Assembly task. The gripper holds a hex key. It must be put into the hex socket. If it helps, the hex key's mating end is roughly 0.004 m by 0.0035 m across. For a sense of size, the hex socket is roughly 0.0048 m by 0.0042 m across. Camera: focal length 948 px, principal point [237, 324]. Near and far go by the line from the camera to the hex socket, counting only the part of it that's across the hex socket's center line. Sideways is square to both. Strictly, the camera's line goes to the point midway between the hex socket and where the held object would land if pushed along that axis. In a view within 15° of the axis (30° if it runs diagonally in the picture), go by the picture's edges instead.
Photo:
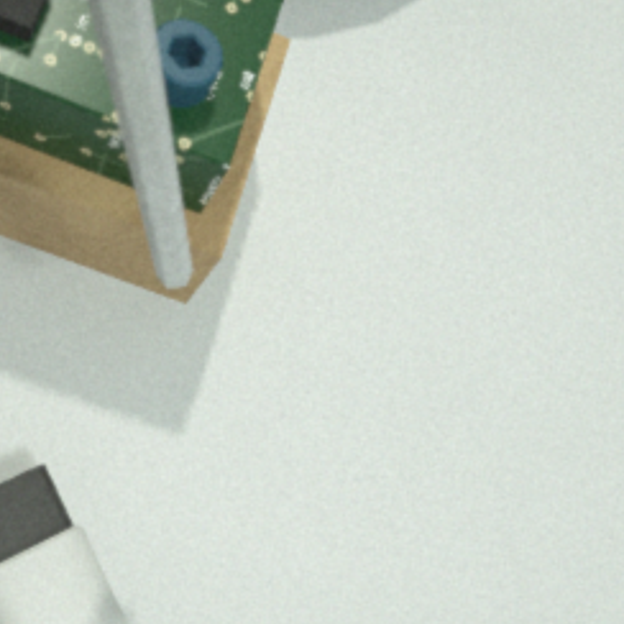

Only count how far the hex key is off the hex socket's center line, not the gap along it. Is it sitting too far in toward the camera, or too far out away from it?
Too far in toward the camera

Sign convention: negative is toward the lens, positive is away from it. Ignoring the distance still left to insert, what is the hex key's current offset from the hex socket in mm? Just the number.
-29.7

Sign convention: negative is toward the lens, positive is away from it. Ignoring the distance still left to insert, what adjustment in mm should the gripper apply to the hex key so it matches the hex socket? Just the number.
29.7

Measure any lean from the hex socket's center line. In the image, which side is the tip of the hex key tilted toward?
Right

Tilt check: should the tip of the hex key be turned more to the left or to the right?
left

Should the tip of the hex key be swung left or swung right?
It should be swung left.
